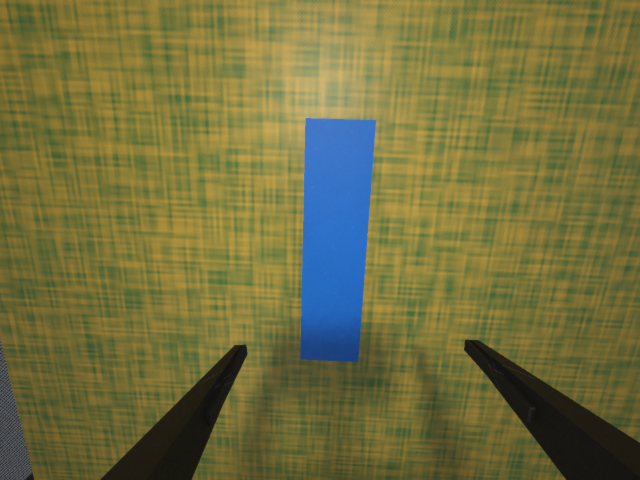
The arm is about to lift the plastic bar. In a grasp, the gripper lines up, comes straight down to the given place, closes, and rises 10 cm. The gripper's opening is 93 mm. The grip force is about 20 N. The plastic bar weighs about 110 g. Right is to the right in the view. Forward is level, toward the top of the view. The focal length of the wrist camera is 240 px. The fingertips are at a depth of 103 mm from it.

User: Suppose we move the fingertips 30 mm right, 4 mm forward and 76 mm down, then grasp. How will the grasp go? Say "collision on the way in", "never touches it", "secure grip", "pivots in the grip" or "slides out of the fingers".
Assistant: collision on the way in

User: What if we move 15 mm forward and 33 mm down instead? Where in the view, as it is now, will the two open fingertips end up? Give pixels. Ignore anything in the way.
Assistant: (264, 288) and (432, 283)

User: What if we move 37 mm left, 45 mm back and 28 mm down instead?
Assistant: (204, 386) and (363, 383)
